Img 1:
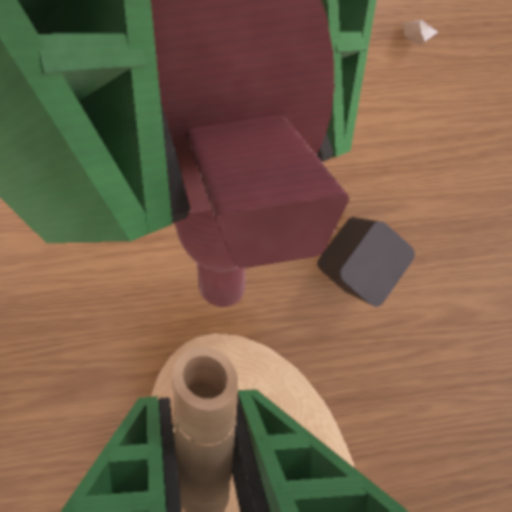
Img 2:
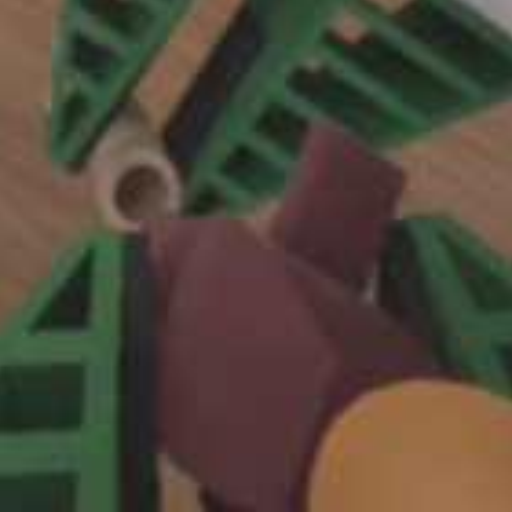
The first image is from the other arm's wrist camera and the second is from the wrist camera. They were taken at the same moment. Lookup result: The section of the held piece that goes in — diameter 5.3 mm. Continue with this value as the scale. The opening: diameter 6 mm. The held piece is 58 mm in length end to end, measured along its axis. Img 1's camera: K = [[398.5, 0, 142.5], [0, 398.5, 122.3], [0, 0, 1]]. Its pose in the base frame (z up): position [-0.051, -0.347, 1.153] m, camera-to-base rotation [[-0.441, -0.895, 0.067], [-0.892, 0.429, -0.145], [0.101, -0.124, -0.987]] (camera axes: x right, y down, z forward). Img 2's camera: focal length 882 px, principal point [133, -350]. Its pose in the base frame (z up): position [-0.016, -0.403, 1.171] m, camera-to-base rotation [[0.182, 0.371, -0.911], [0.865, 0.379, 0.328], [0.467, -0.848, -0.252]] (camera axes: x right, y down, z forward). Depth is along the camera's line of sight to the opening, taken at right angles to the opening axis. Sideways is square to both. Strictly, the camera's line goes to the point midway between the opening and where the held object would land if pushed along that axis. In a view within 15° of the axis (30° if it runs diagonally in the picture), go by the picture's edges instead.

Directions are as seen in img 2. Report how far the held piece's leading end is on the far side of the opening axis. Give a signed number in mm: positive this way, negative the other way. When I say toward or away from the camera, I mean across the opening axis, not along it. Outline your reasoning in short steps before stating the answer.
Img 2: tip at [161, 240], opening at [141, 194]
Img 1: tip at [221, 287], opening at [205, 376]
Let g be the gap along the axis, d the offset away from img 2's camera, and s the offset to the right in img 2
s ≈ 0.4 mm
In img 2 it looks 4.0 mm out along the axis: 0.34 g + 0.94 d = 4.0
In img 1 it looks 8.9 mm out along the axis: 0.57 g + 0.31 d - 0.76 s = 8.9
Solving: g = 17.2 mm, d = -2.0 mm
Answer: -2.0
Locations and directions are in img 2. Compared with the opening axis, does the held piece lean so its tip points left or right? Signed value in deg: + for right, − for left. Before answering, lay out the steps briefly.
Tip at [161, 240]
30 mm back along its center line: [311, 407]
If it were straight, that would be at [241, 455]
The difference has a component of 83.5 px right
At about 17.47 px/mm, that's 83.5 / 17.47 = 4.8 mm
Its rear end leans asin(4.8 / 30) = 9° that way, so its tip points left
Answer: -9
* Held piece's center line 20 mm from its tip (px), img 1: [216, 144]
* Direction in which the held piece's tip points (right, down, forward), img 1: [0.12, 0.85, 0.51]
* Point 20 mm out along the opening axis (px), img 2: [171, 278]
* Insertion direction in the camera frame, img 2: [-0.12, 0.23, 0.97]
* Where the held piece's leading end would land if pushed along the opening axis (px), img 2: [137, 175]
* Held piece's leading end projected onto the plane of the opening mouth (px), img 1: [217, 385]
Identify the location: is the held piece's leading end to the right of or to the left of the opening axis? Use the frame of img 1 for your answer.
Right
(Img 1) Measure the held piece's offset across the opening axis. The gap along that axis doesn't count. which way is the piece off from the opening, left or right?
right
